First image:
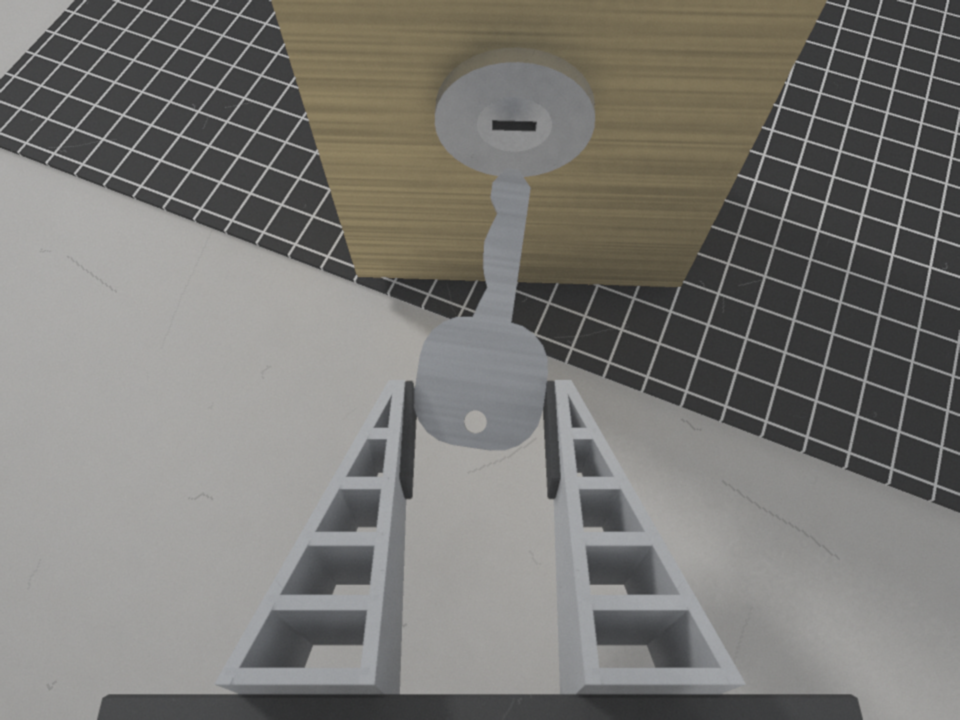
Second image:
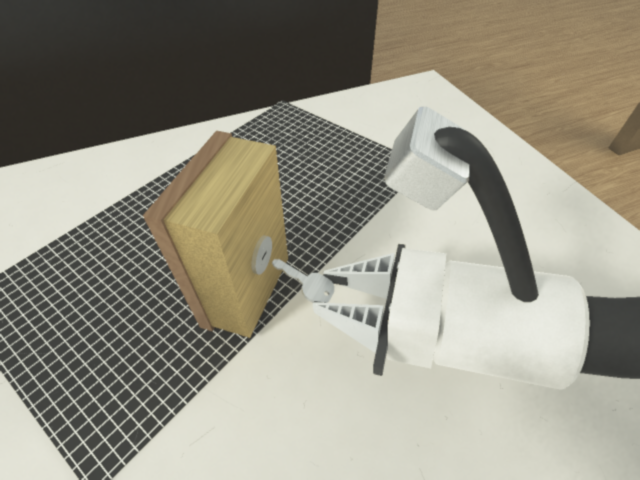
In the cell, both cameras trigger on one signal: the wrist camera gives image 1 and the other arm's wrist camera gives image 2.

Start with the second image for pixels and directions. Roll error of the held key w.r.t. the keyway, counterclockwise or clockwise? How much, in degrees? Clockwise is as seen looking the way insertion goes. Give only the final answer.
0 deg

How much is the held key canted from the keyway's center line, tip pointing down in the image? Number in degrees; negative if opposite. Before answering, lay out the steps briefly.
Tip at [273, 261]
50 mm back along its center line: [331, 297]
If it were straight, that would be at [338, 278]
The difference has a component of 20.1 px down in the image
At about 1.39 px/mm, that's 20.1 / 1.39 = 14.5 mm
Its rear end leans asin(14.5 / 50) = 17° that way, so its tip points up in the image
Answer: -17

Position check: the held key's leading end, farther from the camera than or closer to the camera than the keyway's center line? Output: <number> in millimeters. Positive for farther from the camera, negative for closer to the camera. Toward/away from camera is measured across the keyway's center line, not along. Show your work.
The second image: tip at [273, 261], keyway at [264, 255]
The first image: tip at [512, 170], keyway at [514, 125]
Let g be the gap along the axis, d the offset away from the second image's camera, and s the offset downward in the second image
s ≈ 2.5 mm
In the second image it looks 7.3 mm out along the axis: 0.94 g + 0.33 d = 7.3
In the first image it looks -0.2 mm across the axis (right is positive): 0.55 d - 0.84 s = -0.2
Solving: g = 6.6 mm, d = 3.5 mm
Answer: 3.5

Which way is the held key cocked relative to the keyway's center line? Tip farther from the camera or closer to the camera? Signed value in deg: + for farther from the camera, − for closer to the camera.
-14
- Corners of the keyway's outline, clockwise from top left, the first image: [492, 119], [537, 121], [536, 131], [492, 130]
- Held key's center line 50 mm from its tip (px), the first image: [471, 446]
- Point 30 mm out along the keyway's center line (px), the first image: [510, 269]
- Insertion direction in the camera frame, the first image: [0.04, -0.91, 0.41]
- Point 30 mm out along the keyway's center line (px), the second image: [303, 265]
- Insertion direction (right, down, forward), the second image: [-0.95, -0.24, 0.20]
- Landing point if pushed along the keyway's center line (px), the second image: [264, 259]
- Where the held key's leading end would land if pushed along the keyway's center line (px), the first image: [512, 142]
